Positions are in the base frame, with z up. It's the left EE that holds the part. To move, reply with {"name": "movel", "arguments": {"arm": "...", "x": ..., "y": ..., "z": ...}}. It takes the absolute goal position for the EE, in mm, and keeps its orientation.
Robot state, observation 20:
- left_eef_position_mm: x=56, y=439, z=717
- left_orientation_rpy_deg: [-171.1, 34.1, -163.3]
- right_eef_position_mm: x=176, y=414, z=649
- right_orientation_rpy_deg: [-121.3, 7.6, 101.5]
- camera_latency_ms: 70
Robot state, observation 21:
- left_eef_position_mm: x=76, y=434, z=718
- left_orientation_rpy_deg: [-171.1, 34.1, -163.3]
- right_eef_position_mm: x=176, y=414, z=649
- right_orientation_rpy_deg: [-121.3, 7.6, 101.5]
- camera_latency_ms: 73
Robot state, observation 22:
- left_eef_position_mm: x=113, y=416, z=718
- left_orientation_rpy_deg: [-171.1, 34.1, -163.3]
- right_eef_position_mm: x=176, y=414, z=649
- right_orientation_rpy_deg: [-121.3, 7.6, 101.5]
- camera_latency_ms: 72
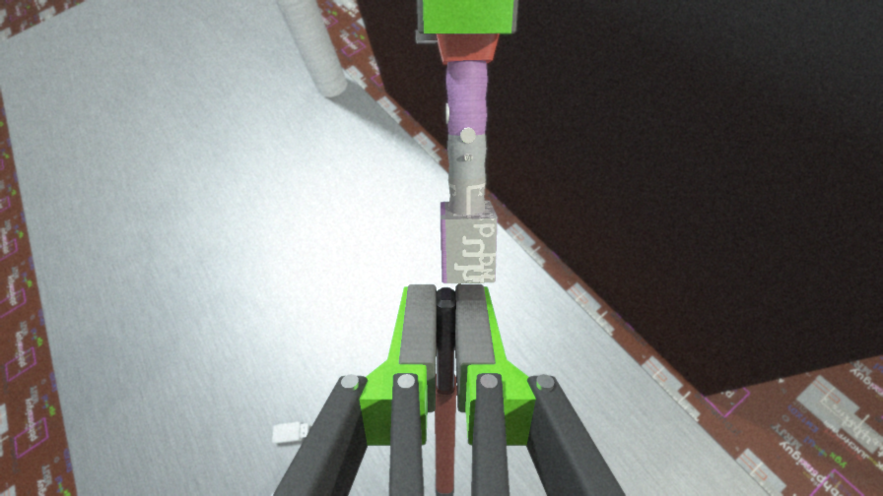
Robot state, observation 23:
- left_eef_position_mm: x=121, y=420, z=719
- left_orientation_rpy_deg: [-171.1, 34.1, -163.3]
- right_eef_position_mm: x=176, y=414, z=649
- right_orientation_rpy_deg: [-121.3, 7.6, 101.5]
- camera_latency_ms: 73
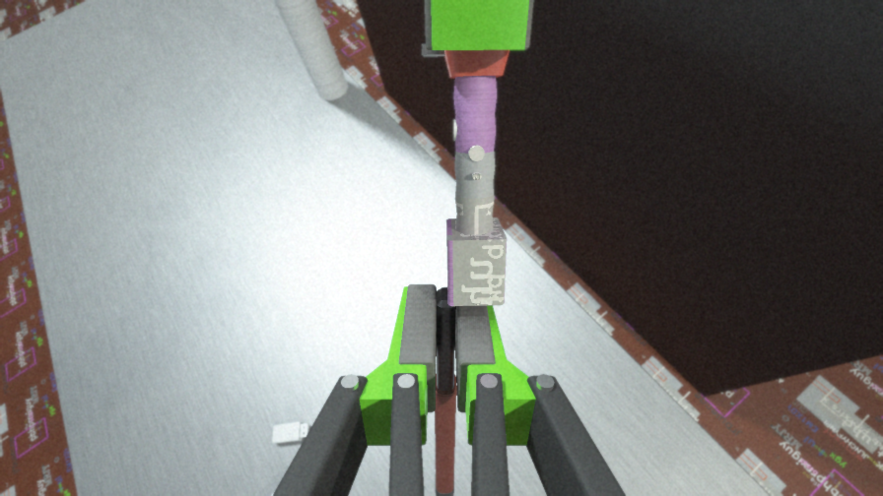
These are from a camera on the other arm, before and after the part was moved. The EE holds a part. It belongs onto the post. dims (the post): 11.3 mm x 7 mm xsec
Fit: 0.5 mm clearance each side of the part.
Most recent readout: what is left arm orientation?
[-171.1, 34.1, -163.3]

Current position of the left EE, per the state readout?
x=121, y=420, z=719
